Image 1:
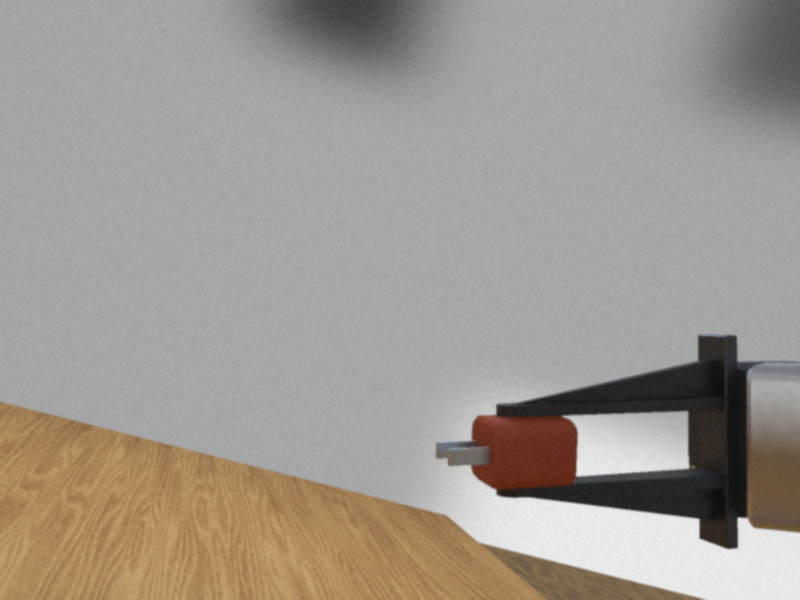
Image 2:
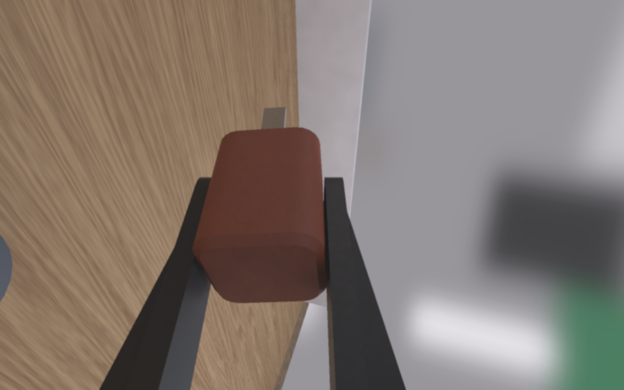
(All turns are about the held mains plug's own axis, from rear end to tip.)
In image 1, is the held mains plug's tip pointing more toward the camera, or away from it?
Toward
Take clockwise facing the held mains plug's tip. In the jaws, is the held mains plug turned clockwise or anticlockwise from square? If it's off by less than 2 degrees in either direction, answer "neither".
Clockwise
